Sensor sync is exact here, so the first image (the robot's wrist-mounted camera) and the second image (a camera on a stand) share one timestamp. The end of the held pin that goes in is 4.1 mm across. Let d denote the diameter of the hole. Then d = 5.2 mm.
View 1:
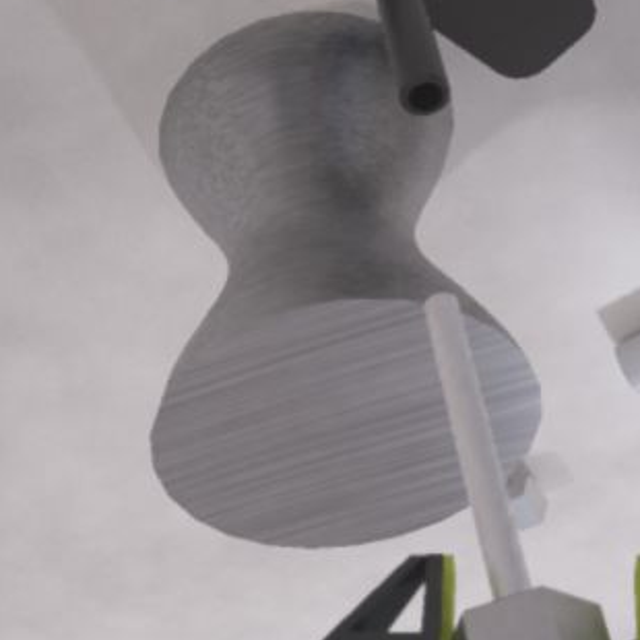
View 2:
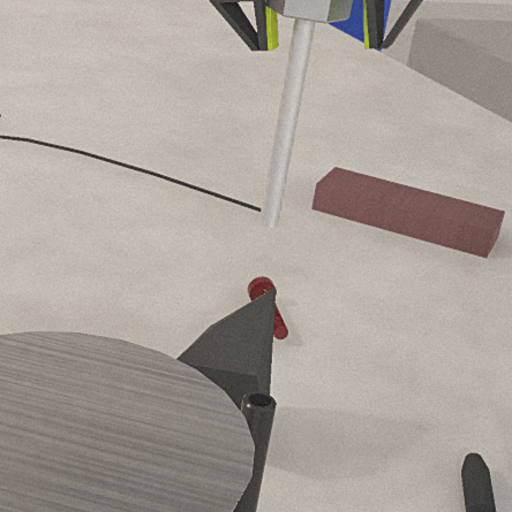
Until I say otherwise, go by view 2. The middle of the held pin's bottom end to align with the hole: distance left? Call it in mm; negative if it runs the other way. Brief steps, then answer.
Tip at (268, 223), hole at (259, 399)
Gap along the axis ≈ 42.6 mm
Pushed straight in, it lands at (239, 395)
Its miss has a component of 20.5 px left
Scale that way ≈ 4.46 px/mm
Offset = 20.5 / 4.46 = 4.6 mm
Final answer: -4.6
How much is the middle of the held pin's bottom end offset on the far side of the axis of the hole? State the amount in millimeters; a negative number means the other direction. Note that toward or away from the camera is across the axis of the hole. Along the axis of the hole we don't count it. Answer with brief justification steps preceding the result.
View 2: tip at (268, 223), hole at (259, 399)
View 1: tip at (440, 304), hole at (425, 97)
Let g be the gap along the axis, d the offset away from view 2's camera, and s the offset to the right in view 2
s ≈ -4.6 mm
In view 2 it looks 36.2 mm out along the axis: 0.84 g + 0.54 d + 0.01 s = 36.2
In view 1 it looks 24.6 mm out along the axis: 0.58 g - 0.81 d - 0.09 s = 24.6
Solving: g = 42.7 mm, d = 0.7 mm
Final answer: 0.7
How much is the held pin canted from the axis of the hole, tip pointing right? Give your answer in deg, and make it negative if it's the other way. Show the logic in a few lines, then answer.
Tip at (268, 223)
30 mm back along its center line: (293, 84)
If it were straight, that would be at (292, 84)
The difference has a component of 1.6 px right
At about 5.14 px/mm, that's 1.6 / 5.14 = 0.3 mm
Its rear end leans asin(0.3 / 30) = 1° that way, so its tip points left
Final answer: -1
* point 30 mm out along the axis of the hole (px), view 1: (460, 226)
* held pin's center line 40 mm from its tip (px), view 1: (511, 590)
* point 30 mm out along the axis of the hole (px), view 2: (280, 282)
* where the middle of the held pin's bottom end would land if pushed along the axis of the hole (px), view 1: (394, 105)
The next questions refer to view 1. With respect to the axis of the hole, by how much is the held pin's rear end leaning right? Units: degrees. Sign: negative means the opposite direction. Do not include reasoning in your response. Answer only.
1
